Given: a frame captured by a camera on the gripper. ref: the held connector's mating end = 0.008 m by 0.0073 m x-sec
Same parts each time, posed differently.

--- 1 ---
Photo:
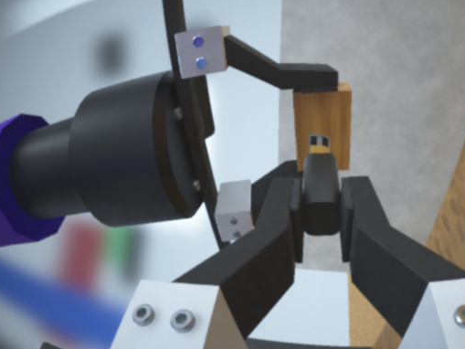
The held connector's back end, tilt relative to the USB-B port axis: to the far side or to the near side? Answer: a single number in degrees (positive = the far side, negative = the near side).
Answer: 0
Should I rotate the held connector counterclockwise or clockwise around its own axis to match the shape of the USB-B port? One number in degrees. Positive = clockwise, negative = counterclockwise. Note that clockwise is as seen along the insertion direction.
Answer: 0

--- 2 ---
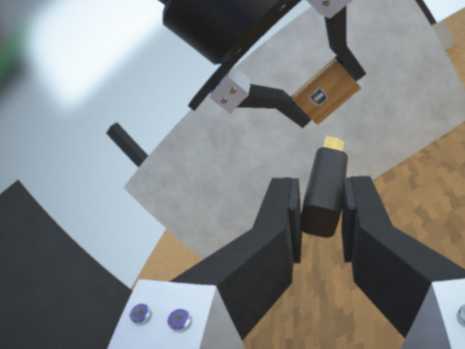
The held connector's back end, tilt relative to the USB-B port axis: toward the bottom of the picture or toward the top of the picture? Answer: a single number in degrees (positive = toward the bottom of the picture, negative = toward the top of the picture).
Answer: 9
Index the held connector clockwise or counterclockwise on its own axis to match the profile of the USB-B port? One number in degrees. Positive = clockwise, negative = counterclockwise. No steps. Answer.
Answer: 38

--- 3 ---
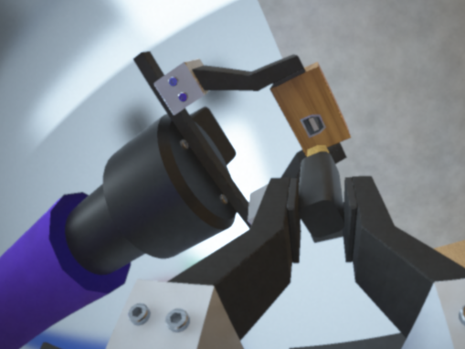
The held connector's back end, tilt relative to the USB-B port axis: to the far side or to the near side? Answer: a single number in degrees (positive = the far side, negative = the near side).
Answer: 1
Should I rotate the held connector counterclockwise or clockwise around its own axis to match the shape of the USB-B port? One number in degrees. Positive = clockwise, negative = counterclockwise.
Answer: 0

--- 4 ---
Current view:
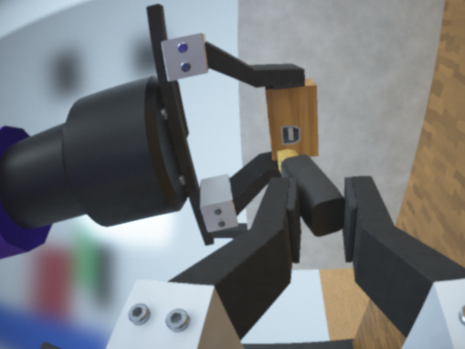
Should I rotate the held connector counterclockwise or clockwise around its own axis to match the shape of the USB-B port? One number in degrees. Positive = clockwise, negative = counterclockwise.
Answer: 0

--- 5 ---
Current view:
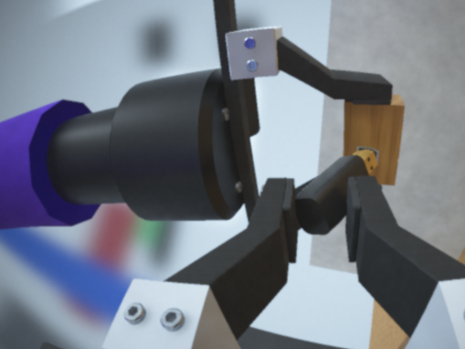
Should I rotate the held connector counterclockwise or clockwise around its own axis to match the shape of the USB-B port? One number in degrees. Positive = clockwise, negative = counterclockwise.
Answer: 24

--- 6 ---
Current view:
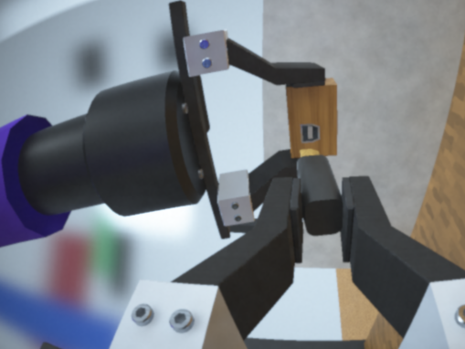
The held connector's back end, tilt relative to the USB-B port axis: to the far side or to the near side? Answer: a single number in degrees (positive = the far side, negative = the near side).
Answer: -2
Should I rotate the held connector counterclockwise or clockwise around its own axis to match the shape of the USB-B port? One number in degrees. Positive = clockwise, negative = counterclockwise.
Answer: 0

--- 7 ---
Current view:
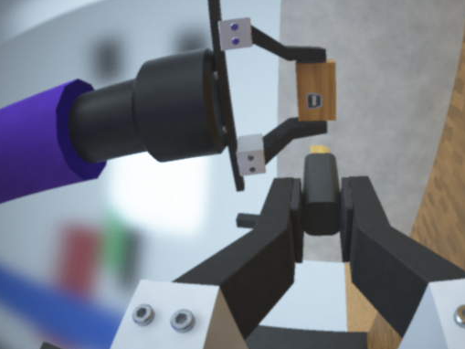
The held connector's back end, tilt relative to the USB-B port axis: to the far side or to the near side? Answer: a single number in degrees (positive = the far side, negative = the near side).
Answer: 1
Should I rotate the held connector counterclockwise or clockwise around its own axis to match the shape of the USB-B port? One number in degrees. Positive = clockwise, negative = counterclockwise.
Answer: 0

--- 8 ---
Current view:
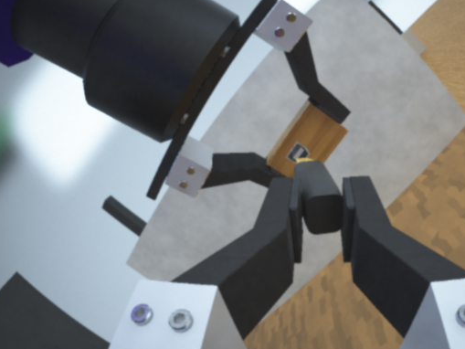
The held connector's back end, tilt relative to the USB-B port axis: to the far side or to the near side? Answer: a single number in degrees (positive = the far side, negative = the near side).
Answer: 1
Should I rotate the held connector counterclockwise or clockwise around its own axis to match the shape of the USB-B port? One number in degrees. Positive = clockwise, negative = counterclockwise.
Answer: 39
